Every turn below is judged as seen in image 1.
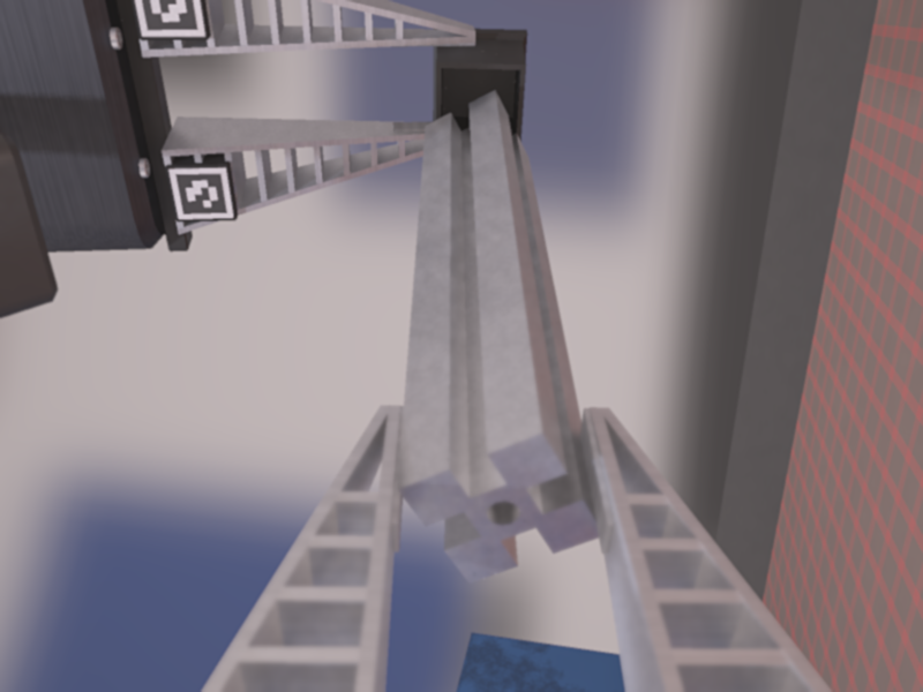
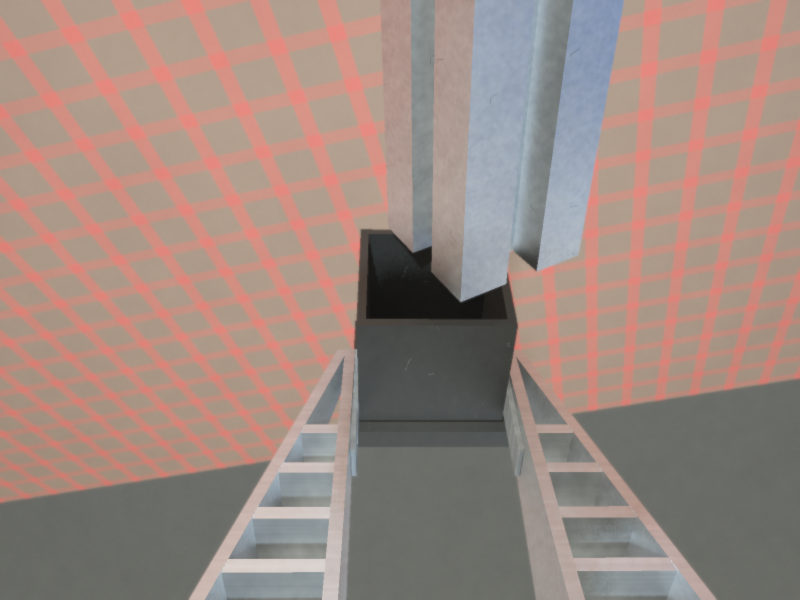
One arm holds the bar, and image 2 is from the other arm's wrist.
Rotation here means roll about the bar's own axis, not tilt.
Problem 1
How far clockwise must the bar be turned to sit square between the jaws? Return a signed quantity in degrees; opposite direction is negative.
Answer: +29
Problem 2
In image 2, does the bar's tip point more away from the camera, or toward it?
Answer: away
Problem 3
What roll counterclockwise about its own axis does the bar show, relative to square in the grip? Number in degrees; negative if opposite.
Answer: +29
